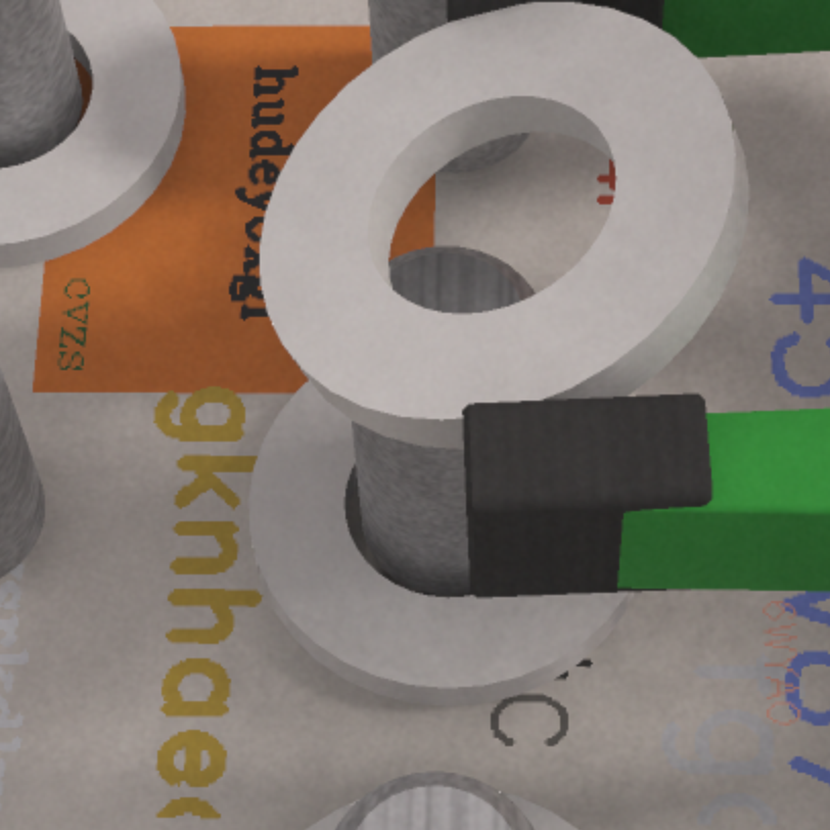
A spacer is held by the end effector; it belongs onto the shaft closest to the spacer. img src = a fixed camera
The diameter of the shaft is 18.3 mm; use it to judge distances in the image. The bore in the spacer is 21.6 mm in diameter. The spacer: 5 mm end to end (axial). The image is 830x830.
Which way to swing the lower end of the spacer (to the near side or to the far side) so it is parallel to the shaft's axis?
far side

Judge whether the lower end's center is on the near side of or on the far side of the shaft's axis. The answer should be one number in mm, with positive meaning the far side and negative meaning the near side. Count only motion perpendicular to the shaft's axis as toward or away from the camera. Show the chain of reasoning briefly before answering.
Lower end at [508, 237], shaft at [444, 321]
Gap along the axis ≈ 14.2 mm
Pushed straight on, it lands at [507, 324]
Its miss has a component of 4.0 px to the near side
Scale that way ≈ 9.69 px/mm
Offset = 4.0 / 9.69 = 0.4 mm
So: -0.4

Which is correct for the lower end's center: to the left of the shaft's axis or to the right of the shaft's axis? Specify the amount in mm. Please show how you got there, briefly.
Lower end at [508, 237], shaft at [444, 321]
Gap along the axis ≈ 14.2 mm
Pushed straight on, it lands at [507, 324]
Its miss has a component of 63.5 px right
Scale that way ≈ 11.22 px/mm
Offset = 63.5 / 11.22 = 5.7 mm
So: 5.7 mm right

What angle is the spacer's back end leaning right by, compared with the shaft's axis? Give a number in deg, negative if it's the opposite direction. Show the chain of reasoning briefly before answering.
Lower end at [508, 237]
10 mm back along its center line: [469, 167]
If it were straight, that would be at [509, 169]
The difference has a component of 39.6 px left
At about 12.43 px/mm, that's 39.6 / 12.43 = 3.2 mm
Its back end leans asin(3.2 / 10) = 19° that way, so its lower end points right
So: -19

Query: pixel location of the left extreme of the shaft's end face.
[364, 322]

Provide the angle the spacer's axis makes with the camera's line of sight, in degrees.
40

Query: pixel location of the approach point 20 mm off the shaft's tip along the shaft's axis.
[440, 195]

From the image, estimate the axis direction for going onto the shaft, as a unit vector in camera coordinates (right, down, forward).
[0.04, 0.41, 0.91]

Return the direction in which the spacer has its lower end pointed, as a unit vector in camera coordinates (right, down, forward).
[0.36, 0.44, 0.82]

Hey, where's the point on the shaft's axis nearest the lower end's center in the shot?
[441, 234]
